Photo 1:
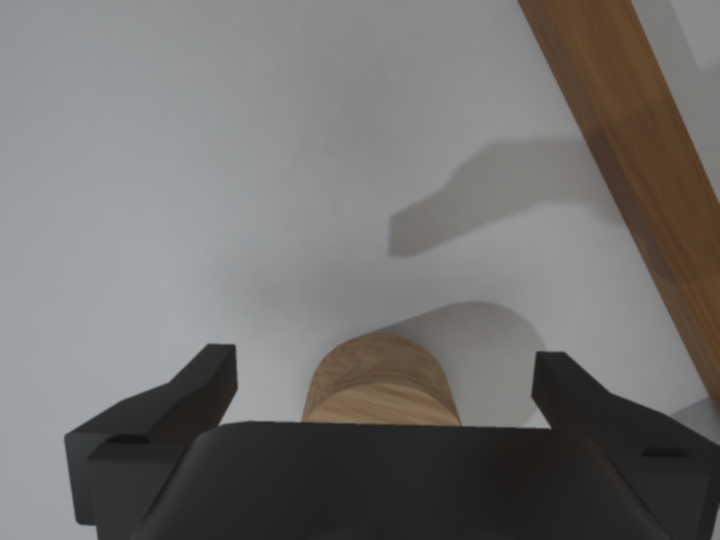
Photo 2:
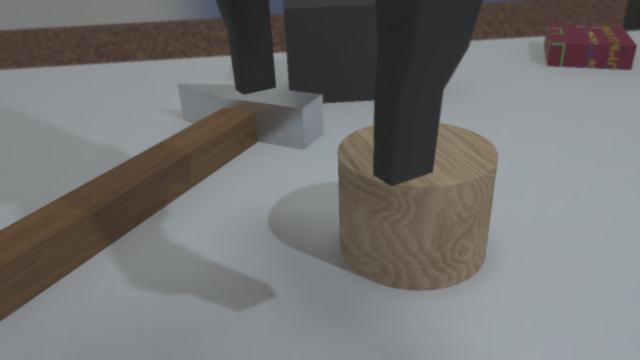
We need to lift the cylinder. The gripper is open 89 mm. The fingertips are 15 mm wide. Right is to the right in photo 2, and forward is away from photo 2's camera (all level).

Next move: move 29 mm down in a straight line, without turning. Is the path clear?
Yes.
